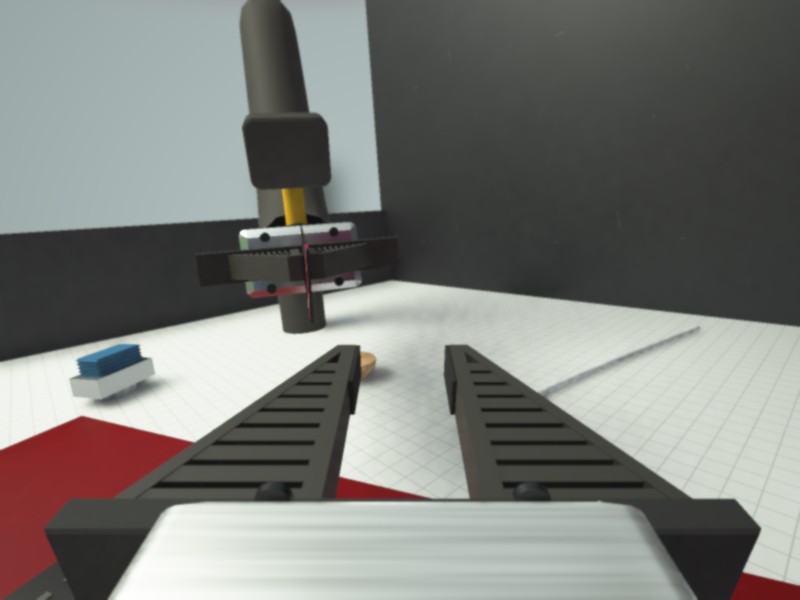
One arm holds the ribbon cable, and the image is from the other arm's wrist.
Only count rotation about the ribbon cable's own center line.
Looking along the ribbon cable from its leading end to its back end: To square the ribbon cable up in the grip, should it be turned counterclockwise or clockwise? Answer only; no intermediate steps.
Counterclockwise
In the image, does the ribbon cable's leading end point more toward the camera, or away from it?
Toward
